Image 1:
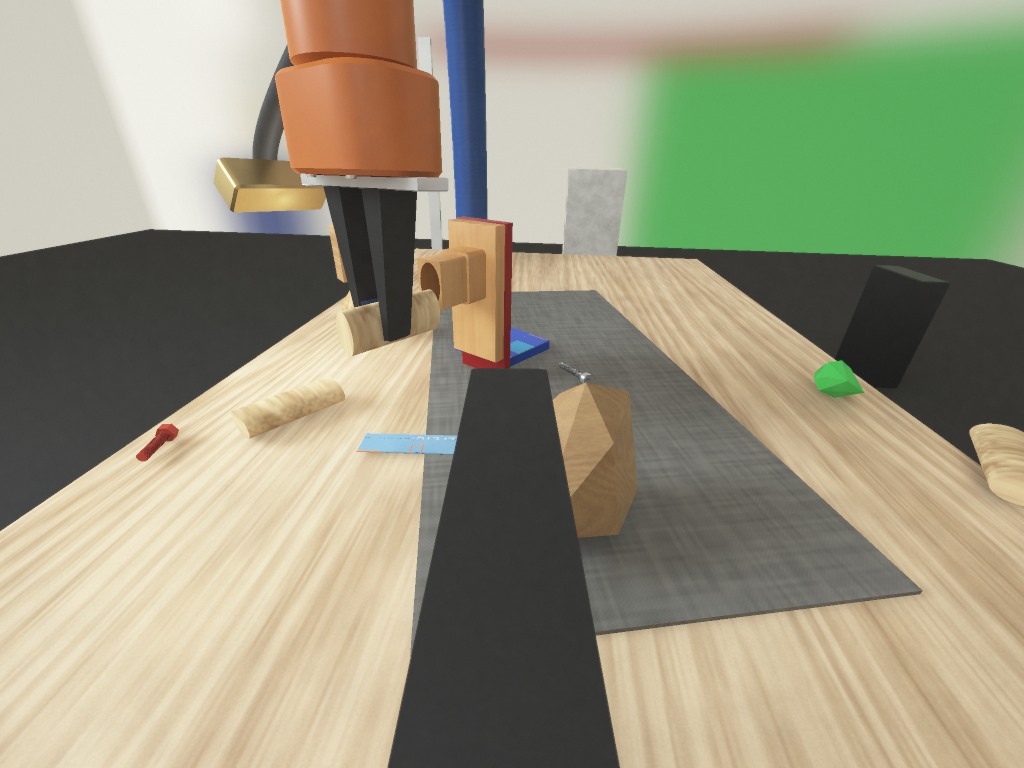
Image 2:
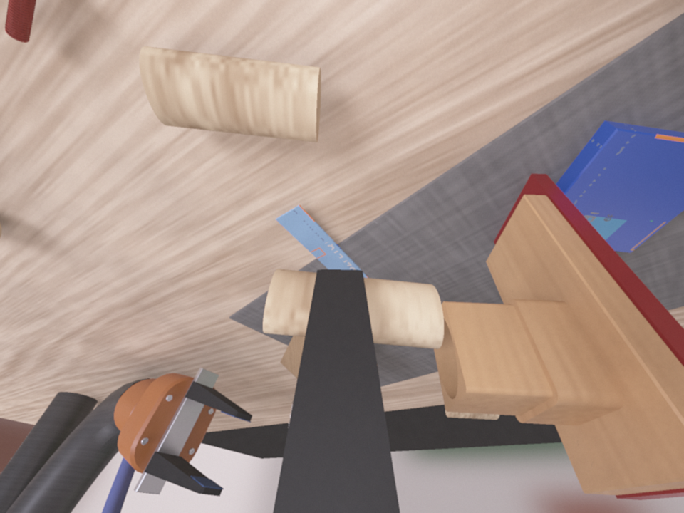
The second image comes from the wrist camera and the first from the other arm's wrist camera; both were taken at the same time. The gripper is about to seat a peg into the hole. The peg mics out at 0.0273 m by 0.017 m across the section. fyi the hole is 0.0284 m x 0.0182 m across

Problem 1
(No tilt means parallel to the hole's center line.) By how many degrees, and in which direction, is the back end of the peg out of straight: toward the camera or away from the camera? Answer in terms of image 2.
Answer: 4°, toward the camera

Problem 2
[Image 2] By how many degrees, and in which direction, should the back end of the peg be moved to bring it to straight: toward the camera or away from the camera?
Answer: 4°, away from the camera

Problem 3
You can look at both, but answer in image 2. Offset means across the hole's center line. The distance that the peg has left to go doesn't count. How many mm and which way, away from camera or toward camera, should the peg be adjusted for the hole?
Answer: 9.0 mm toward the camera.

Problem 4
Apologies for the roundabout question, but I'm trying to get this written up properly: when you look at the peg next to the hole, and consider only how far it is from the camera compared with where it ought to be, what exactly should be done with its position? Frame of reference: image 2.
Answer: Move it closer to the camera

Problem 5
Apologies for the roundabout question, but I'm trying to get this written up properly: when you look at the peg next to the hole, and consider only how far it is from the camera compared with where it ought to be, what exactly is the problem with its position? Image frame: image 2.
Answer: It's too far from the camera

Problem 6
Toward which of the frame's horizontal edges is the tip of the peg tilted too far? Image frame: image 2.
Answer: Toward the bottom edge

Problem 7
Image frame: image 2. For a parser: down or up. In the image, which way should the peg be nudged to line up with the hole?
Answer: down

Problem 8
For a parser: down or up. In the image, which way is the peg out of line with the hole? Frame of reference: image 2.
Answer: up

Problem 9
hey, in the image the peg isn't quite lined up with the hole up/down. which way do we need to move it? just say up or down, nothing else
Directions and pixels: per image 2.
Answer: down
